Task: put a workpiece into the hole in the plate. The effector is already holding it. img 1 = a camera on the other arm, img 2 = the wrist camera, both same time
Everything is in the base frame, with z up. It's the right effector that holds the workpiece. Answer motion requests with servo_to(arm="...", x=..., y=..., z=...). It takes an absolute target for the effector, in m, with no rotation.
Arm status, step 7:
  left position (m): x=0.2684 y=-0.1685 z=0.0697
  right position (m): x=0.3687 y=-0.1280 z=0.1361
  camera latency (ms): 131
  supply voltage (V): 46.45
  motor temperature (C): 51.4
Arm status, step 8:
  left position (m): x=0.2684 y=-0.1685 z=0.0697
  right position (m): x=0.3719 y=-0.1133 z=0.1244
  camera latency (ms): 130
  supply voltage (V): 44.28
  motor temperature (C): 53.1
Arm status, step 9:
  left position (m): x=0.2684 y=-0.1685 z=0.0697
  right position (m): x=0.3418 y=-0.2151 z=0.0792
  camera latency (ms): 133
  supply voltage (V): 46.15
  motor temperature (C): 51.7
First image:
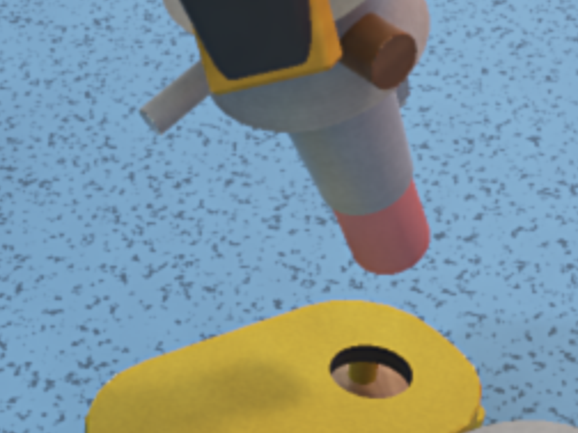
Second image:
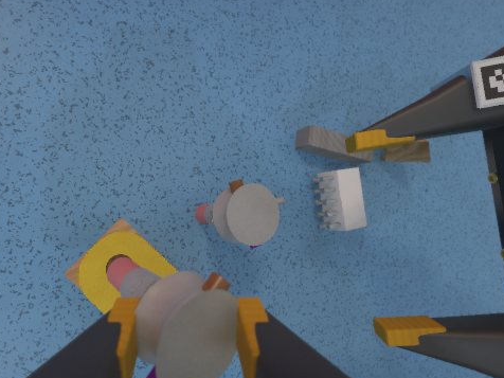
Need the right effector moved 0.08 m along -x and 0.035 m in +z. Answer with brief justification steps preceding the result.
Now at x=0.3418 y=-0.2151 z=0.0792
Move by x=-0.0800 y=0.0000 z=0.0350
x: 0.3418 - 0.0800 = 0.2618
y: -0.2151 + 0.0000 = -0.2151
z: 0.0792 + 0.0350 = 0.1142
Answer: servo_to(arm="right", x=0.2618, y=-0.2151, z=0.1142)
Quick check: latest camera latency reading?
133 ms
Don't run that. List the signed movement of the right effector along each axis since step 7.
x=-0.0269 y=-0.0871 z=-0.0569
